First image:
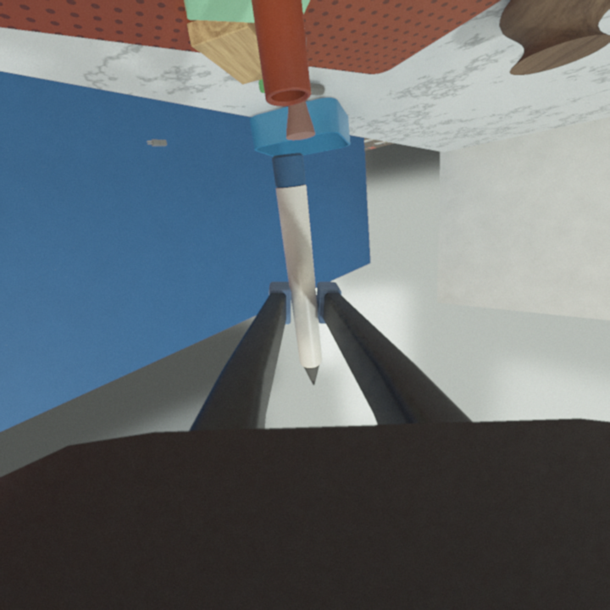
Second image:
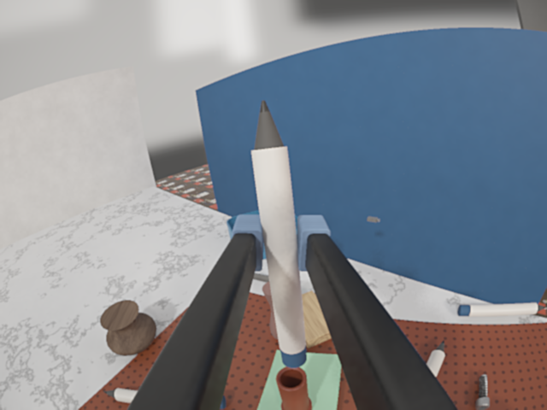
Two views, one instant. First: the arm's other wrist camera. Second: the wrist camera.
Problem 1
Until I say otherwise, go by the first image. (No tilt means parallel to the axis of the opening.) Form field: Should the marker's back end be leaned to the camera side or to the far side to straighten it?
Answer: The back end should be leaned 8° to the camera side.
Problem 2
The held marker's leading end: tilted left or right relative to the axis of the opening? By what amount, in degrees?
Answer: 1° right
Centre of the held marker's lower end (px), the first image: [287, 154]
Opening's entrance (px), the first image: [288, 98]
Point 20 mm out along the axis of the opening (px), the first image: [295, 153]
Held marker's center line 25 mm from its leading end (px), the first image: [294, 215]
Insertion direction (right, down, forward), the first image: [-0.12, -0.94, -0.31]
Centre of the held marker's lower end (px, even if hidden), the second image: [294, 360]
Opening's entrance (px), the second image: [291, 377]
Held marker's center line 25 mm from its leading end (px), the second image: [290, 327]
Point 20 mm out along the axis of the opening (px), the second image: [288, 360]
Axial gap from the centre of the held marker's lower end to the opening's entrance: 20.0 mm
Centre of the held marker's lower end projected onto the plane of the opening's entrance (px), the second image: [297, 377]
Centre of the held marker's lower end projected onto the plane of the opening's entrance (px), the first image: [279, 99]
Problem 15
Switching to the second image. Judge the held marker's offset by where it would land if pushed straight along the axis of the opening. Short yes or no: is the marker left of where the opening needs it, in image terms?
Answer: No
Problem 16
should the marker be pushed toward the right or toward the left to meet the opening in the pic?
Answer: toward the left
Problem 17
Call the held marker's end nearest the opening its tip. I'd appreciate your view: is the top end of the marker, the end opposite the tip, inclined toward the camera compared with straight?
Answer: No
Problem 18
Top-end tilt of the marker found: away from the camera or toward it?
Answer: The top end is tilted 8° away from the camera.
